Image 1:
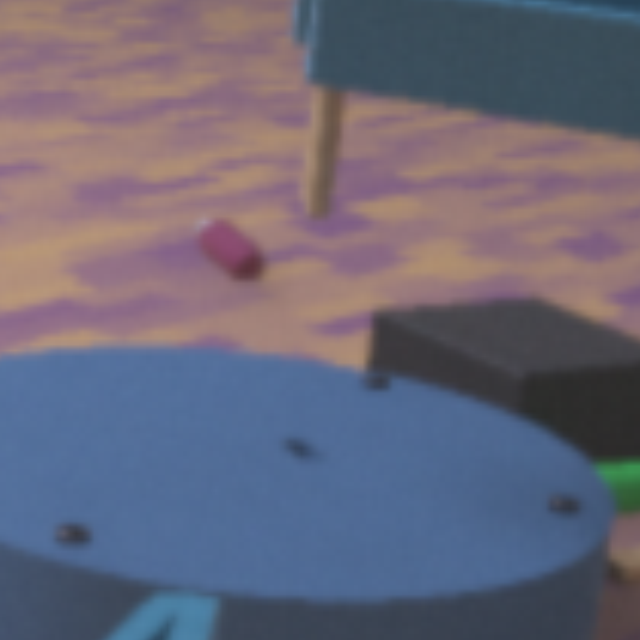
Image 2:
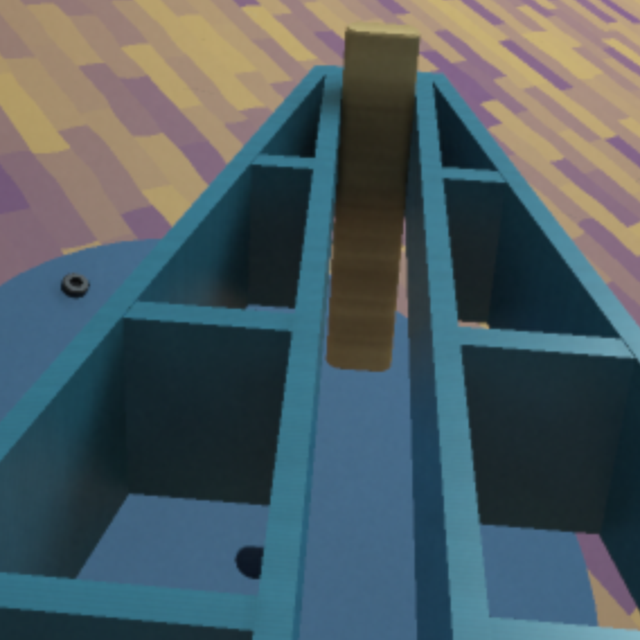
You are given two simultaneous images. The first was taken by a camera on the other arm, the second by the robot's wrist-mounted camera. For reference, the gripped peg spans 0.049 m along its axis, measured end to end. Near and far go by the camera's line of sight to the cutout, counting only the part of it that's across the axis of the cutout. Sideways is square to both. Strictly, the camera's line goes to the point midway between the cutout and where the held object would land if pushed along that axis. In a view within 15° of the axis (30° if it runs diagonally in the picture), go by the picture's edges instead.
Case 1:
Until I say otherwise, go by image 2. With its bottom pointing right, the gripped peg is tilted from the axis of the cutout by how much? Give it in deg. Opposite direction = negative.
18
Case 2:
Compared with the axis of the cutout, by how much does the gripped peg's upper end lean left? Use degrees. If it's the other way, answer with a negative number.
18
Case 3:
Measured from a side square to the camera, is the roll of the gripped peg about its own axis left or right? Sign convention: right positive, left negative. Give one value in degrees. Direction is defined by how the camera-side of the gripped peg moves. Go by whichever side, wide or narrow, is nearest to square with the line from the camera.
2
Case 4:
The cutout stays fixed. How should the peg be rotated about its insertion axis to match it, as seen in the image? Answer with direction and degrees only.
counterclockwise 15 degrees
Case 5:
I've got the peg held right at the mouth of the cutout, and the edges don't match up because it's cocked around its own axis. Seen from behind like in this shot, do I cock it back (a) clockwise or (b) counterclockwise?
b
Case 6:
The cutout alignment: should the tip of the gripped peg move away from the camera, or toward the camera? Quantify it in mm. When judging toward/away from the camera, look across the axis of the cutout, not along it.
2.8 mm toward
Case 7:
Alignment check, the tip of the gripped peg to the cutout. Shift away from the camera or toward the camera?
toward
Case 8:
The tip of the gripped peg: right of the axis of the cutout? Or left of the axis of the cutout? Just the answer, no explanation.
left
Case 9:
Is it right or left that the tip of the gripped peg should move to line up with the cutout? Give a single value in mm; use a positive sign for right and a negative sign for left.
1.7
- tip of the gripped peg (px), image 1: (315, 206)
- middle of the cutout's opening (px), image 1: (305, 450)
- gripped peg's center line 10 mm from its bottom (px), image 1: (322, 147)
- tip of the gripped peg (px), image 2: (358, 362)
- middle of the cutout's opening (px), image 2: (268, 563)
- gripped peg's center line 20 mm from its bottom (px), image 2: (367, 236)
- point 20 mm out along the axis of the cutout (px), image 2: (314, 474)
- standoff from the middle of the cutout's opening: 38.5 mm
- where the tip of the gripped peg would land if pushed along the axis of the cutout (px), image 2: (265, 542)
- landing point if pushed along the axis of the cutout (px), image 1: (286, 451)
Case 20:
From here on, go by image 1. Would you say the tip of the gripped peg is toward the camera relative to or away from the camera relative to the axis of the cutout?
toward
